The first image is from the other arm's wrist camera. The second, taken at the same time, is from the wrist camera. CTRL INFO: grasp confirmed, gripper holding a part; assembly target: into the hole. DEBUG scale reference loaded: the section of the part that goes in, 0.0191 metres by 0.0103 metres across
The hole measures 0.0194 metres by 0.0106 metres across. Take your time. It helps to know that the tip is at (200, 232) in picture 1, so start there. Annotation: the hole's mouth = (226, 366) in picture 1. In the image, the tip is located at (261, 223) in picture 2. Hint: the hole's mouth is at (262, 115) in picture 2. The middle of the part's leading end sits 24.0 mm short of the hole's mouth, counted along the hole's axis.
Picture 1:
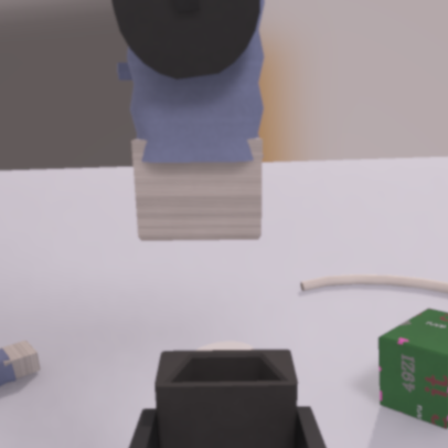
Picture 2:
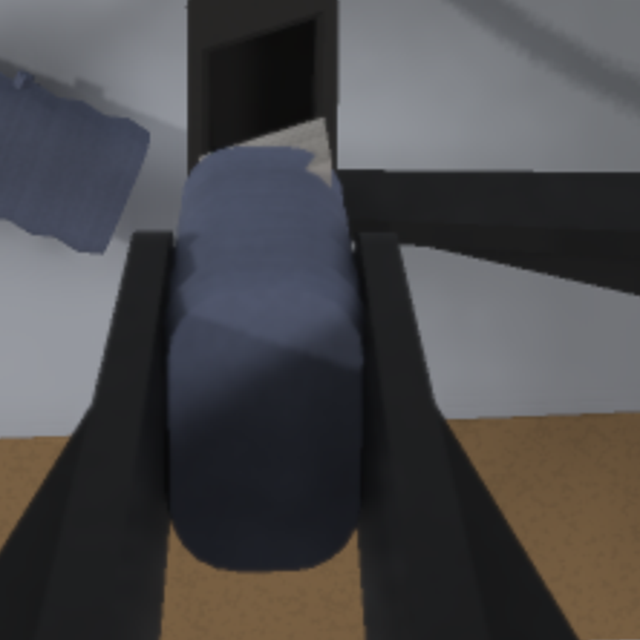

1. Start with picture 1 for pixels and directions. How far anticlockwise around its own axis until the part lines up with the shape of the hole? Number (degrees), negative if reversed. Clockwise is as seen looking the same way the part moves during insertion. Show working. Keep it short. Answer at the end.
Across its tip, its midline runs from (146, 233) to (255, 231)
Matched to the hole, that would run from (146, 233) to (255, 231)
So it's rolled about 0°
Final answer: 0
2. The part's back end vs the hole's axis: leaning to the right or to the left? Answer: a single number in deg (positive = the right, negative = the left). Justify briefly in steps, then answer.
Tip at (200, 232)
20 mm back along its center line: (197, 101)
If it were straight, that would be at (197, 101)
The difference has a component of 0.0 px to the right
At about 6.68 px/mm, that's 0.0 / 6.68 = 0.0 mm
Its back end leans asin(0.0 / 20) = 0° that way
Final answer: 0
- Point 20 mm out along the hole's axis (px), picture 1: (224, 256)
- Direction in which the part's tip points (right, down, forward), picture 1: [0.01, 0.92, 0.40]
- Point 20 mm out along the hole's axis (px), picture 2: (261, 168)
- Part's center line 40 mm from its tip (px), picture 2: (265, 410)
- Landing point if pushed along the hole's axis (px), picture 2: (262, 152)
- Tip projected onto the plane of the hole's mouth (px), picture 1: (204, 366)
